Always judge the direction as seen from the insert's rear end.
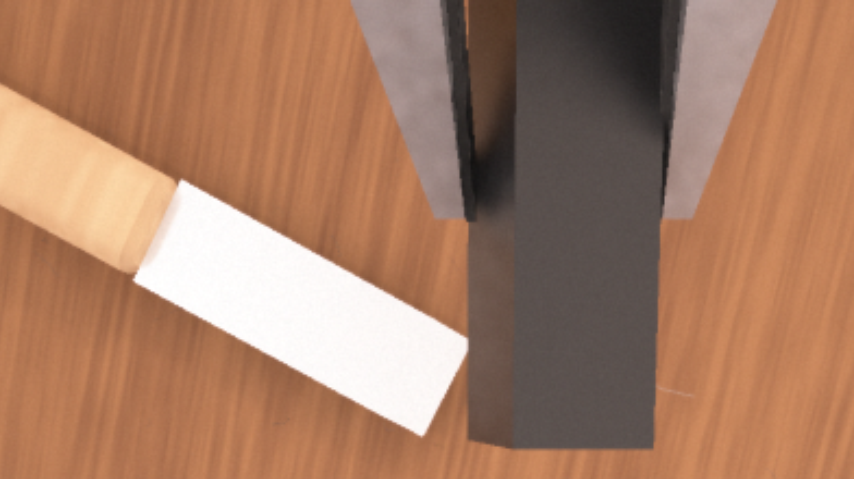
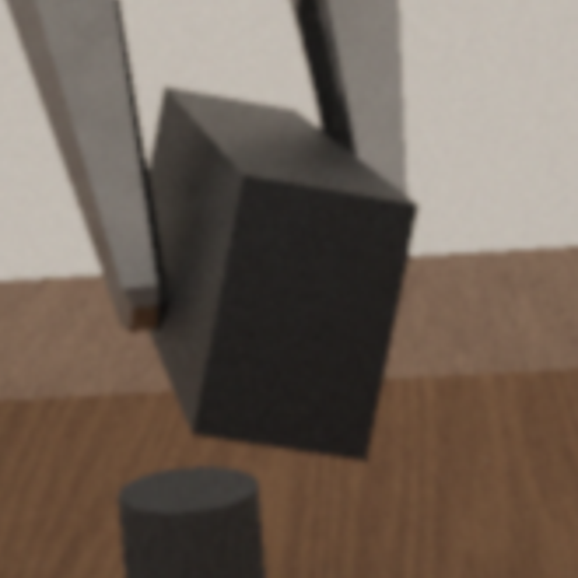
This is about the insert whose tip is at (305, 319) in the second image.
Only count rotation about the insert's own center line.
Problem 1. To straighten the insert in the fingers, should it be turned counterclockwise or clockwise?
clockwise
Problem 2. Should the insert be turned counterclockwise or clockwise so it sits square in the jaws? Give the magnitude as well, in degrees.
16° clockwise
